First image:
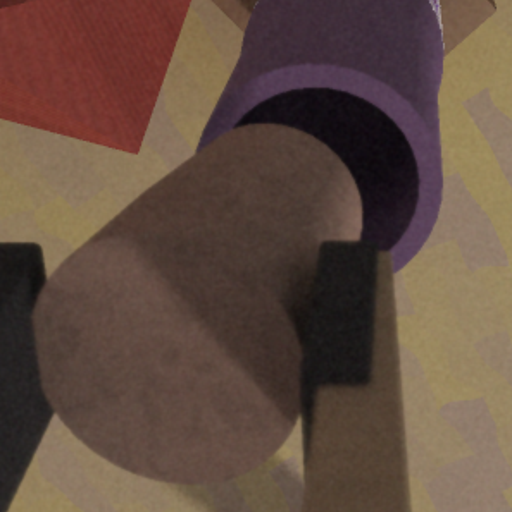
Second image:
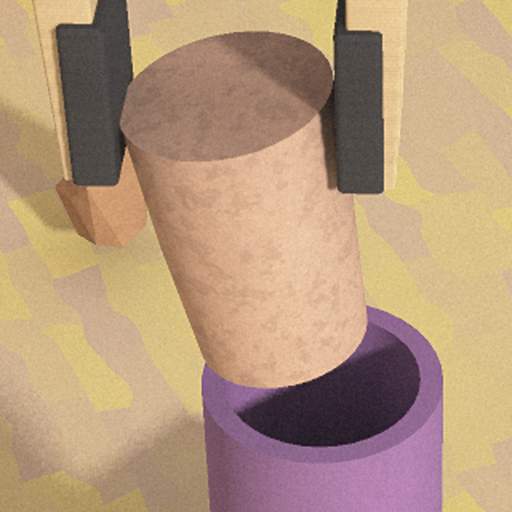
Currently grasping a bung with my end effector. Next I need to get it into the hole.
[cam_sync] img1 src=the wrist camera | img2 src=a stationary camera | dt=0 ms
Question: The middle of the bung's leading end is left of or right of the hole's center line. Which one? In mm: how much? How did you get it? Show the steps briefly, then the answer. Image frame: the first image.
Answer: Tip at [273, 209], hole at [317, 184]
Gap along the axis ≈ 8.5 mm
Pushed straight in, it lands at [280, 185]
Its miss has a component of 36.6 px left
Scale that way ≈ 7.69 px/mm
Offset = 36.6 / 7.69 = 4.8 mm
So: 4.8 mm left
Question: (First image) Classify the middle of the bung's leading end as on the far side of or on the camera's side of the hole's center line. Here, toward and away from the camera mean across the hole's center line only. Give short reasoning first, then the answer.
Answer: The first image: tip at [273, 209], hole at [317, 184]
The second image: tip at [283, 330], hole at [322, 379]
Let g be the gap along the axis, d the offset away from the first image's camera, and s the offset to the right in the first image
s ≈ -4.8 mm
In the first image it looks 4.2 mm out along the axis: 0.37 g + 0.93 d + 0.04 s = 4.2
In the second image it looks 6.6 mm out along the axis: 0.74 g - 0.63 d - 0.24 s = 6.6
Solving: g = 8.5 mm, d = 1.3 mm
So: far side
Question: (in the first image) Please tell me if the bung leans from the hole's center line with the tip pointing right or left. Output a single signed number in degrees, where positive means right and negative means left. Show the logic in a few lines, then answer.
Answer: Tip at [273, 209]
30 mm back along its center line: [195, 320]
If it were straight, that would be at [241, 323]
The difference has a component of 45.2 px left
At about 9.93 px/mm, that's 45.2 / 9.93 = 4.6 mm
Its tail end leans asin(4.6 / 30) = 9° that way, so its tip points right
So: 9
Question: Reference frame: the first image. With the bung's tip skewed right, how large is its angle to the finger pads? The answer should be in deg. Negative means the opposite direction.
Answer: 9
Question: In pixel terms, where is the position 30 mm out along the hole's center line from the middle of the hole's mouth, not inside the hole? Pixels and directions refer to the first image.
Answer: [297, 286]
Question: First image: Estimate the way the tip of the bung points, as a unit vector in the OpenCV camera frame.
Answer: [0.17, -0.37, 0.91]
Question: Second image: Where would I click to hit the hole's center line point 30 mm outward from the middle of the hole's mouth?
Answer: [316, 205]
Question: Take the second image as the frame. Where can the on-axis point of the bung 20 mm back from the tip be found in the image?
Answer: [254, 213]
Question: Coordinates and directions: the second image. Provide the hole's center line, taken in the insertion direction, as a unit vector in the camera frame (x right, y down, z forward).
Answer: [0.03, 0.76, 0.65]
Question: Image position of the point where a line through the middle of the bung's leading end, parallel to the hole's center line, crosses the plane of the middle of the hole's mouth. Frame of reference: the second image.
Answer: [285, 377]
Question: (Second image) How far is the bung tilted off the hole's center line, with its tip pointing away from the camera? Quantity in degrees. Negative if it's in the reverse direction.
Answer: -1
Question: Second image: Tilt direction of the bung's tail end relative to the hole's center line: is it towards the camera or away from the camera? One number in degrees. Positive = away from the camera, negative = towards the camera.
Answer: 1
